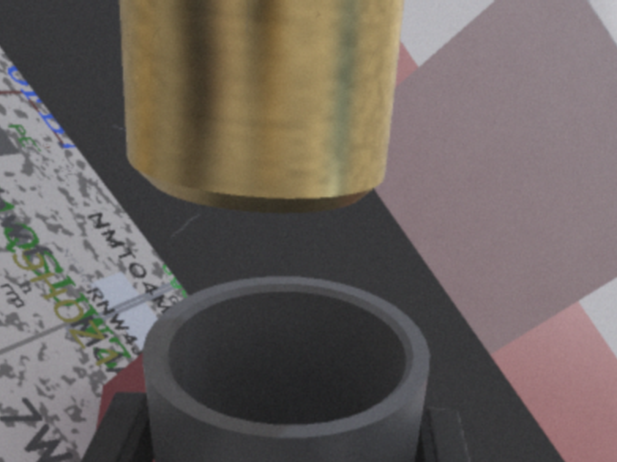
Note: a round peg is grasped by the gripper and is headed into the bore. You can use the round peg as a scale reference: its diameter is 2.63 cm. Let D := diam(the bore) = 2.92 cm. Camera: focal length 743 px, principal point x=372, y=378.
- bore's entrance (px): x=289, y=344
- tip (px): x=259, y=181
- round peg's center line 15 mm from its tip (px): x=264, y=25
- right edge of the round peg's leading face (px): x=363, y=189
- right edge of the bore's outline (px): x=405, y=346
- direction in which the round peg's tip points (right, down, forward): [-0.10, 0.87, 0.48]
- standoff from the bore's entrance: 21 mm
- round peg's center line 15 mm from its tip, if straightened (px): x=258, y=28
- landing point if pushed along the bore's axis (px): x=260, y=346
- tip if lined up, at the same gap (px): x=292, y=181

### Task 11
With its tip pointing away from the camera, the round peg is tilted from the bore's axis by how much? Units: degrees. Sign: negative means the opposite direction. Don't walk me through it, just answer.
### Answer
-7.3

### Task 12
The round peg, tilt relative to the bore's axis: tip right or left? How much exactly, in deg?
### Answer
left, 2.0°

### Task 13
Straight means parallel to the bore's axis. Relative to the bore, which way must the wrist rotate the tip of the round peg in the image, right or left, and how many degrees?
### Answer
Right, 2.0 degrees

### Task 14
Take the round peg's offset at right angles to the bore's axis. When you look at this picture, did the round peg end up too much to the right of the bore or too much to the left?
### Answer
left

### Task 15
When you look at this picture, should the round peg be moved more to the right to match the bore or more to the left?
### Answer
right
